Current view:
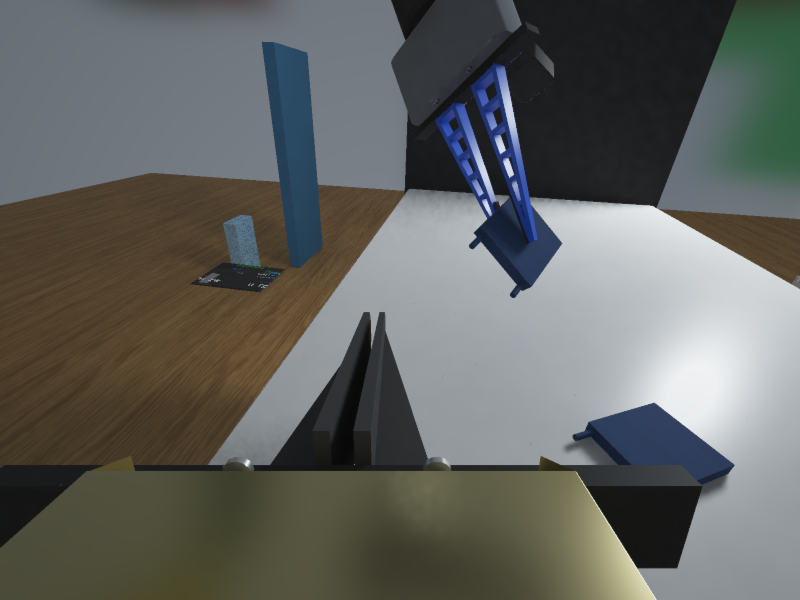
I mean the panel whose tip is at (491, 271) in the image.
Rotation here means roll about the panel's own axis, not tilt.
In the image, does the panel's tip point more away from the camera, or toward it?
toward

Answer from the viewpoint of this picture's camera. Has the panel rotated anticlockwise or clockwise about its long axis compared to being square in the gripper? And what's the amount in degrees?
anticlockwise, 9°
